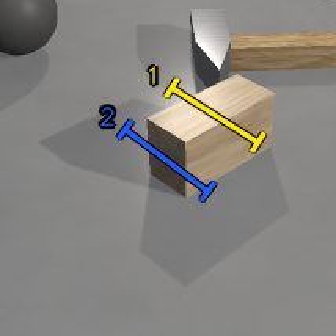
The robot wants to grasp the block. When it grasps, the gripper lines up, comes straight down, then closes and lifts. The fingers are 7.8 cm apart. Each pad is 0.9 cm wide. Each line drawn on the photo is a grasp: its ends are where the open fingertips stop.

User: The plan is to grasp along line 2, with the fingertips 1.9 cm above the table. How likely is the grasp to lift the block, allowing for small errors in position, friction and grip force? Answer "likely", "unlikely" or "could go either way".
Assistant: likely
